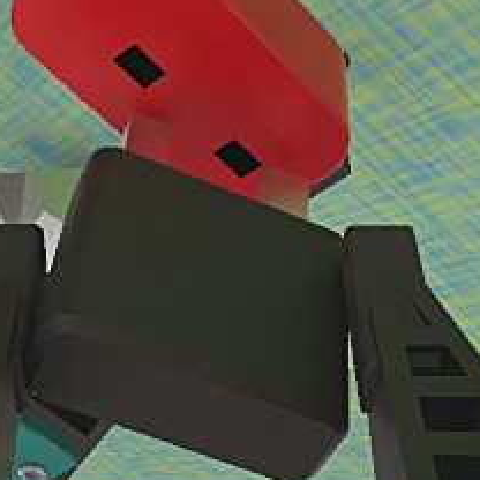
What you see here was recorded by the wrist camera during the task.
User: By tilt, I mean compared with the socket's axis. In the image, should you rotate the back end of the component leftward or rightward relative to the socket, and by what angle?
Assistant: Rightward, 2°
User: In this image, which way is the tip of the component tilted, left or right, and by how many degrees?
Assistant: Right, 2 degrees
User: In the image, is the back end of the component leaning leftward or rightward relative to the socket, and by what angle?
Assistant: Leftward, 2°
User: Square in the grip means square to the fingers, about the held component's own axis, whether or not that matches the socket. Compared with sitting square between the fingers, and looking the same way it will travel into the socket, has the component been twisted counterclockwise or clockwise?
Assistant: clockwise
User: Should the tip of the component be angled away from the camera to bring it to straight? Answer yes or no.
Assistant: no
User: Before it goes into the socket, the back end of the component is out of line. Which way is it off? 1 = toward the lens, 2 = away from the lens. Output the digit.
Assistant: 1
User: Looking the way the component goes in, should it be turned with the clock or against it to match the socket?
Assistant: With it
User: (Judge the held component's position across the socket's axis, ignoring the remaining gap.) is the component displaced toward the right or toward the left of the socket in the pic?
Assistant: toward the right
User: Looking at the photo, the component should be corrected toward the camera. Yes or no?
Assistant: Yes
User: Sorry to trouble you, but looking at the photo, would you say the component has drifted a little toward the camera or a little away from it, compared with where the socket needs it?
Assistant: away
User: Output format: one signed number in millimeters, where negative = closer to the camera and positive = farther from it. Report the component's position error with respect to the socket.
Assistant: 5.0
